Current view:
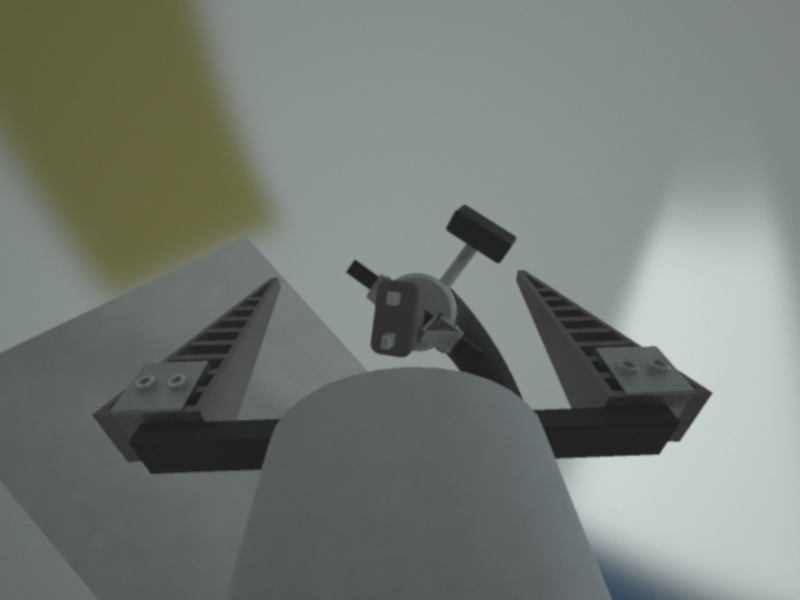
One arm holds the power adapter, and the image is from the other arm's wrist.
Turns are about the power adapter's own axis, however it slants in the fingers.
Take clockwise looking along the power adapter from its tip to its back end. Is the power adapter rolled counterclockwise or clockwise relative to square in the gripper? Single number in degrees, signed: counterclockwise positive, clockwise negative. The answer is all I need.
28

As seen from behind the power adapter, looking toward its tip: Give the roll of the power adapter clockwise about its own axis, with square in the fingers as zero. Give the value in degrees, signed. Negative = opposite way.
28
